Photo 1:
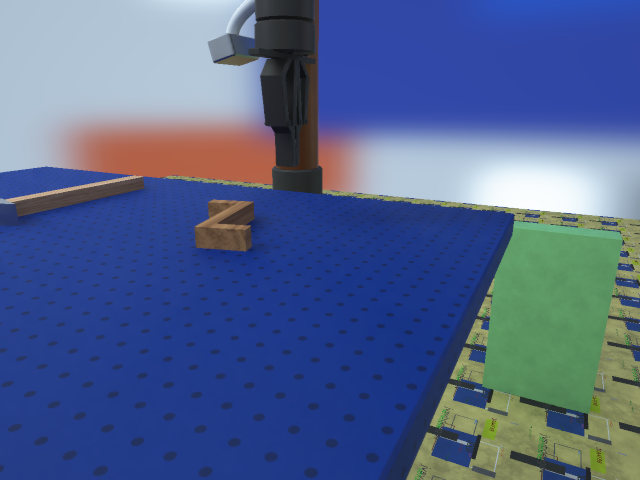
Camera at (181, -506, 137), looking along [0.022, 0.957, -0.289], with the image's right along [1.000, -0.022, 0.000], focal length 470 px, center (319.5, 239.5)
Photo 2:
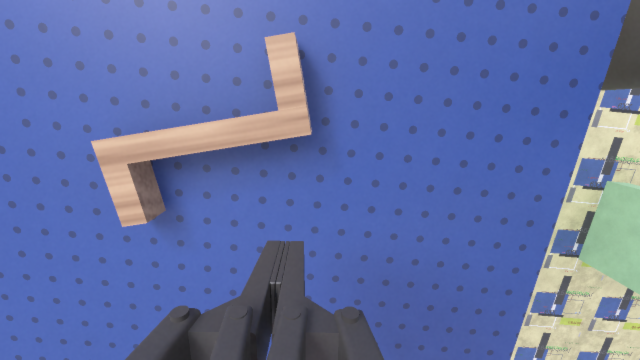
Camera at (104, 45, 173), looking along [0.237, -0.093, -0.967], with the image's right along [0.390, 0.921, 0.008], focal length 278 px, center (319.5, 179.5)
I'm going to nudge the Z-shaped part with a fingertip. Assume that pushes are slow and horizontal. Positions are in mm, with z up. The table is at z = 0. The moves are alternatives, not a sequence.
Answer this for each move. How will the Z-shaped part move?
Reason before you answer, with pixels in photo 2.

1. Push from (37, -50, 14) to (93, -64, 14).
Center of mass: (208, 135)
Path: (104, 59) to (138, 164)
Looking along the push, its line passes 43 mm right of the center of mass.
Pushing on the right turns it counterclockwise.
Answer: It slides, and turns counterclockwise by about 20° (seen from above).

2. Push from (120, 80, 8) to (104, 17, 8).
Center of mass: (208, 135)
Path: (385, 107) to (273, 126)
The line of the push goes through the center of mass.
That leaves almost no lever to turn it.
Answer: It slides along with almost no turn.
